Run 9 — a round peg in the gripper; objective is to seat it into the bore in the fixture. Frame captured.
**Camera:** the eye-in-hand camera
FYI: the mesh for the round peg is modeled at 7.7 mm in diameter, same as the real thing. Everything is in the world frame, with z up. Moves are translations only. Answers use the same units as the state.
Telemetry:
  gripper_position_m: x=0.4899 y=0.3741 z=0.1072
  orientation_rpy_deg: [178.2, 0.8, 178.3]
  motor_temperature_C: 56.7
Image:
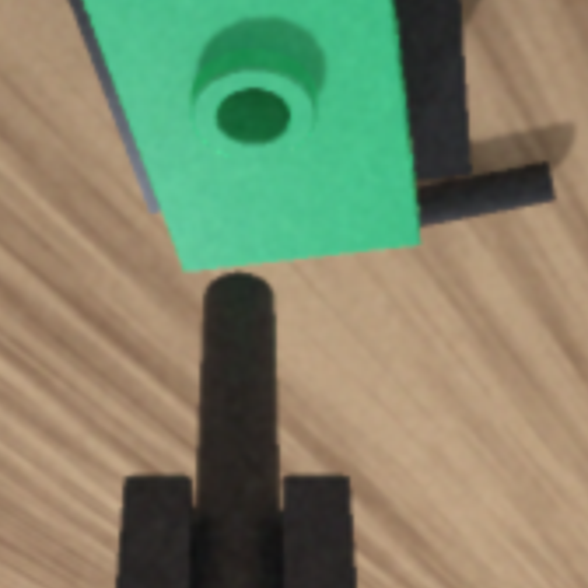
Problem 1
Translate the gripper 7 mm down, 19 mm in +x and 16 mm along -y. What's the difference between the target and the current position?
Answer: x=0.0190 y=-0.0160 z=-0.0070
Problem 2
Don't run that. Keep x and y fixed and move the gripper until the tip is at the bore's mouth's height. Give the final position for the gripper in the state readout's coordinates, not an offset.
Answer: x=0.4899 y=0.3741 z=0.0812
